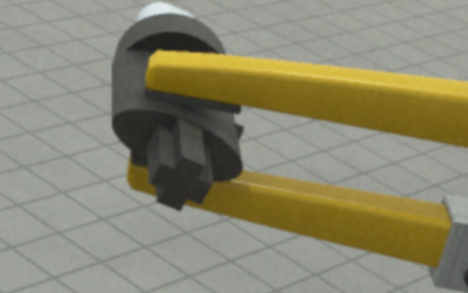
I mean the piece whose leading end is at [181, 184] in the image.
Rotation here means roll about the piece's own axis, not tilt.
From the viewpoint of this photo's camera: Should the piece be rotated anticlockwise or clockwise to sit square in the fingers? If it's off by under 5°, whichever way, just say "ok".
anticlockwise
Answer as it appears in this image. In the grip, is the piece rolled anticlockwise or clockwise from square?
clockwise
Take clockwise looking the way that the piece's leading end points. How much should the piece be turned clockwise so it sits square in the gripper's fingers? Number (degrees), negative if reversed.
14
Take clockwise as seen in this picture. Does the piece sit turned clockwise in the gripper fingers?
yes
